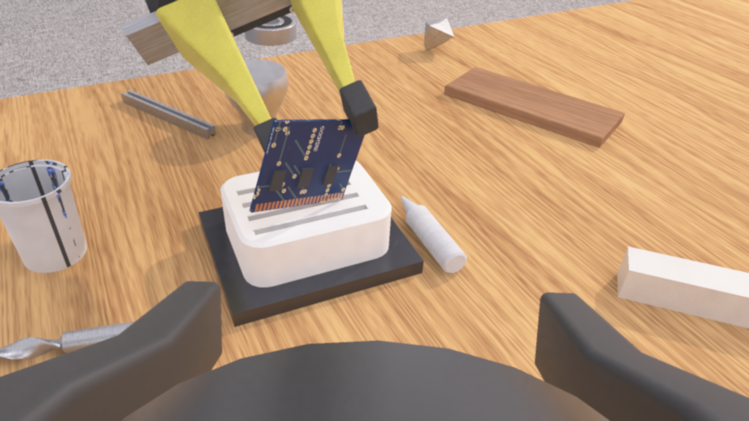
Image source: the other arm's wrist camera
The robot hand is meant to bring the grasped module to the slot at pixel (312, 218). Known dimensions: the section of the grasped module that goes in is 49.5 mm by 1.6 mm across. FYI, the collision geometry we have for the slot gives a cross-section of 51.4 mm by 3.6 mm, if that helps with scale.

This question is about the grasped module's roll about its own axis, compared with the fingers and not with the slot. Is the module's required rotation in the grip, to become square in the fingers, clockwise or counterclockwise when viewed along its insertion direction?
Clockwise
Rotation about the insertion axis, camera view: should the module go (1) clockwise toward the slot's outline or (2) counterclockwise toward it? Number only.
1
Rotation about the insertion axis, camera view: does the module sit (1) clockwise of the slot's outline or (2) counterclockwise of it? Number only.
2
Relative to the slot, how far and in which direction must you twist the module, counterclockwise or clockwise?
Twist it 18° clockwise.
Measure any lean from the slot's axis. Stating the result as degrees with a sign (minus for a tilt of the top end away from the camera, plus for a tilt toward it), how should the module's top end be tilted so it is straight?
+7°
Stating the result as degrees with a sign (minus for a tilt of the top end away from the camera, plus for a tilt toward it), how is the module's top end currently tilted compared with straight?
-7°
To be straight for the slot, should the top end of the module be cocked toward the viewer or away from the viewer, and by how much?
Toward the viewer, 7°
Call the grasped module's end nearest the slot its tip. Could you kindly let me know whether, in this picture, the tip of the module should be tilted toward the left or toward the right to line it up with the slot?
The tip should be tilted toward the right.
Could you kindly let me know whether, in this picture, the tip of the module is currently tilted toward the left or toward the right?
The tip is tilted toward the left.
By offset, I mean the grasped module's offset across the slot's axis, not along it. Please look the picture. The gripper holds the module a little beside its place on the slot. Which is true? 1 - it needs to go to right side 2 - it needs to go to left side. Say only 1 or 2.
1
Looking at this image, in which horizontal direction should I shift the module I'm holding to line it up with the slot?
To the right.
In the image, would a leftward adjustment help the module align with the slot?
No
